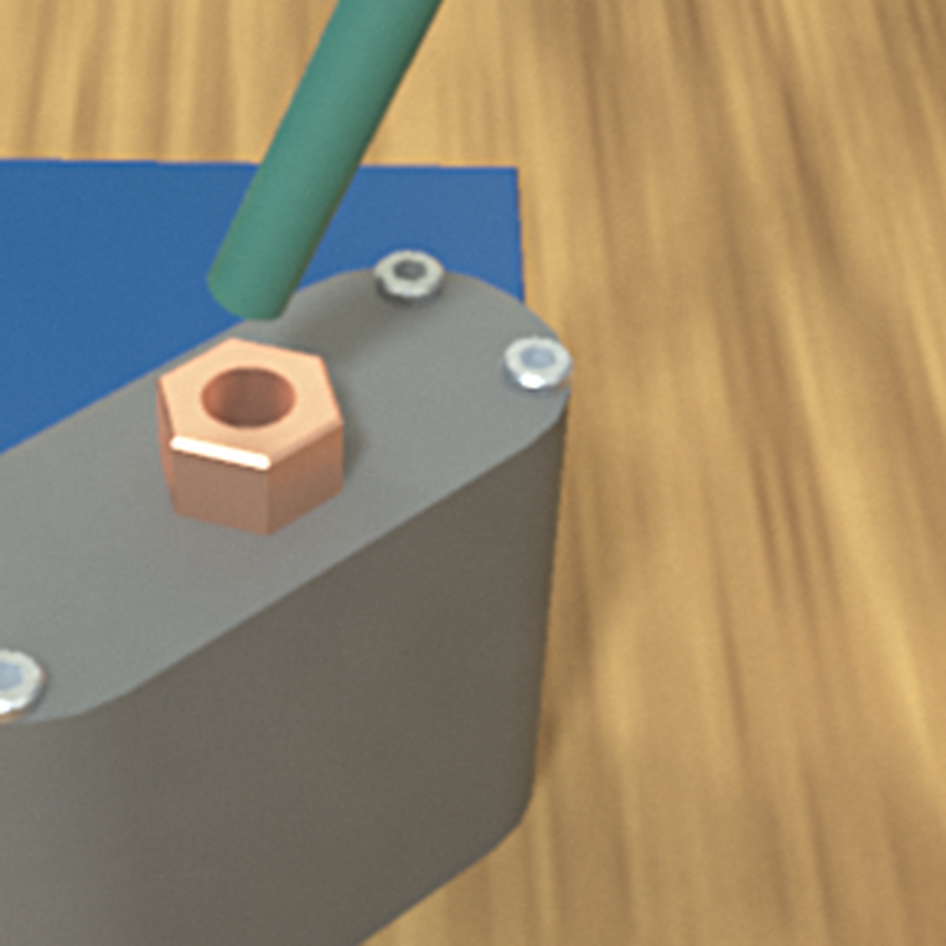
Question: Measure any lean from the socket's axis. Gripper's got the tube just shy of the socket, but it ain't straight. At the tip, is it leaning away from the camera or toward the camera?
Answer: Away

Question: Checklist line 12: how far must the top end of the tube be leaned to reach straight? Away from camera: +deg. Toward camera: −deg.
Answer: 4°

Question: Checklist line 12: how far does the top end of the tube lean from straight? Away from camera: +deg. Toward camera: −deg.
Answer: -4°

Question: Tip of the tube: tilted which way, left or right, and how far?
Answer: 21° to the left

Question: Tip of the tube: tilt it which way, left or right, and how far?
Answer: 21° to the right
